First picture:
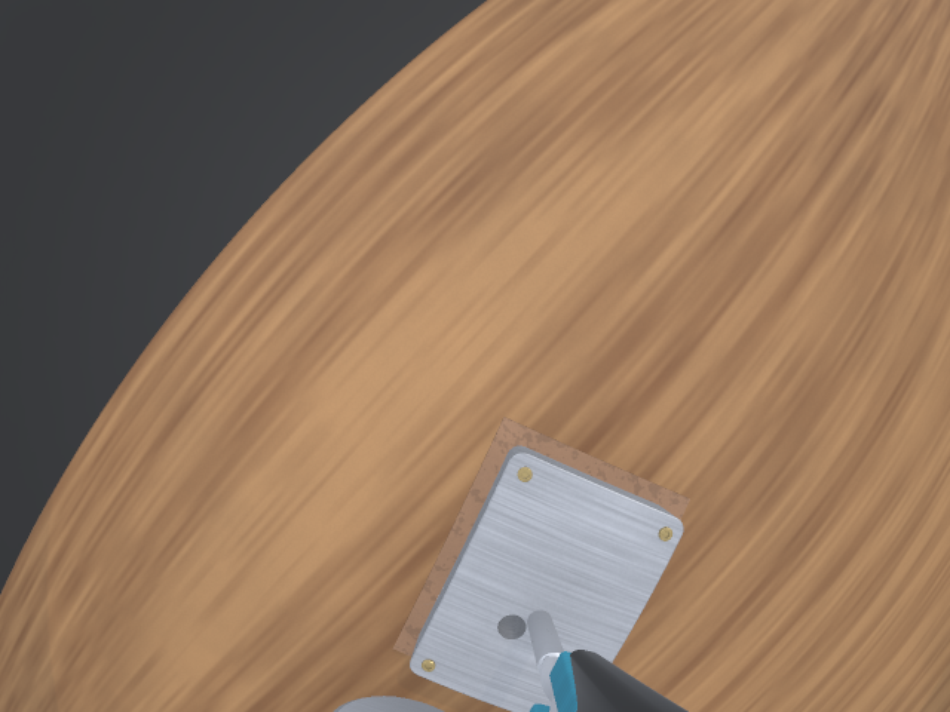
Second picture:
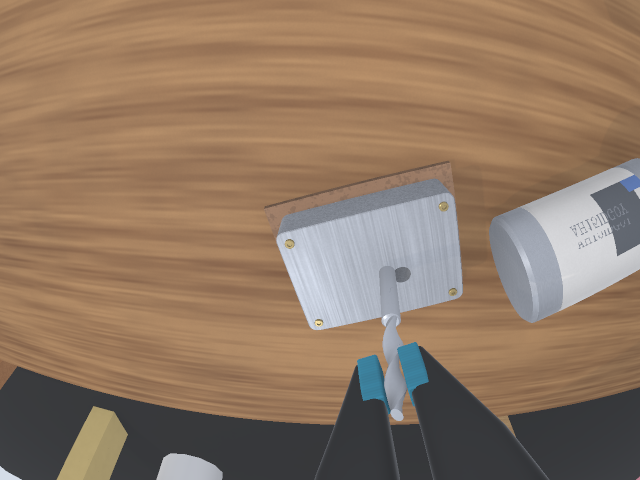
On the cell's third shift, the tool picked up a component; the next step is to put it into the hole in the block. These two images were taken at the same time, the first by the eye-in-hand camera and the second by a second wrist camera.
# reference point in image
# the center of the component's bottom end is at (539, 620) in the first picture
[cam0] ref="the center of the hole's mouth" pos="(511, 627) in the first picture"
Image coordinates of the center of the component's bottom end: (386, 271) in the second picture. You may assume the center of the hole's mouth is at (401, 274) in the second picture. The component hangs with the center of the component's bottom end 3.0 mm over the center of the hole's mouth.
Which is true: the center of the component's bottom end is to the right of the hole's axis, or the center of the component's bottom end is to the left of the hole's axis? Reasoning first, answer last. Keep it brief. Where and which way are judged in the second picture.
Leading end at (386, 271), hole at (401, 274)
Gap along the axis ≈ 3.0 mm
Pushed straight in, it lands at (386, 268)
Its miss has a component of 13.4 px left
Scale that way ≈ 2.22 px/mm
Offset = 13.4 / 2.22 = 6.0 mm
Answer: left

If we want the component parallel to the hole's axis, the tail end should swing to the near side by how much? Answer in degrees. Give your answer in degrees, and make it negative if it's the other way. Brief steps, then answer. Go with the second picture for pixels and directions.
If it were straight, the component would be seen about 34° from end-on
It's seen about 35° from end-on
Its tail end leans 35 - 34 = 1° to the far side, so its leading end points to the near side
Answer: +1

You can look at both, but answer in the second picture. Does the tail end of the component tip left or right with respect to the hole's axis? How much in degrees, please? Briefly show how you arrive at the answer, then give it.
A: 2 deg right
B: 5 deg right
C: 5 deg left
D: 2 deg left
Leading end at (386, 271)
50 mm back along its center line: (393, 357)
If it were straight, that would be at (407, 354)
The difference has a component of 13.8 px left
At about 3.07 px/mm, that's 13.8 / 3.07 = 4.5 mm
Its tail end leans asin(4.5 / 50) = 5° that way, so its leading end points right
Answer: C

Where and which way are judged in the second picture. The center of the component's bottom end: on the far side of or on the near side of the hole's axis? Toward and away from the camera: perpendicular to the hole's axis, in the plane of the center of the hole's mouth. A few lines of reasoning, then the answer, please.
The second picture: leading end at (386, 271), hole at (401, 274)
The first picture: leading end at (539, 620), hole at (511, 627)
Let g be the gap along the axis, d the offset away from the second picture's camera, and s the offset to the right in the second picture
s ≈ -6.0 mm
In the second picture it looks -3.3 mm out along the axis: 0.57 g + 0.82 d + 0.03 s = -3.3
In the first picture it looks -1.4 mm out along the axis: 0.44 g - 0.37 d + 0.82 s = -1.4
Solving: g = 3.0 mm, d = -5.9 mm
Answer: near side
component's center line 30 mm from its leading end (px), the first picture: (552, 662)
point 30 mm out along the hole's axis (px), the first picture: (514, 678)
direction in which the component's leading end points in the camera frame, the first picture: [0.02, 0.15, 0.99]
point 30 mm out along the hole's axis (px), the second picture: (415, 317)
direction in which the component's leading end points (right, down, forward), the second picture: [0.10, -0.49, 0.87]
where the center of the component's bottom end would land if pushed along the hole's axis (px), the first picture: (538, 616)

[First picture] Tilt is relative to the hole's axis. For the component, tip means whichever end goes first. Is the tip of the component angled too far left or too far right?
Too far left

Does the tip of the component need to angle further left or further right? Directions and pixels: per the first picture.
Further right
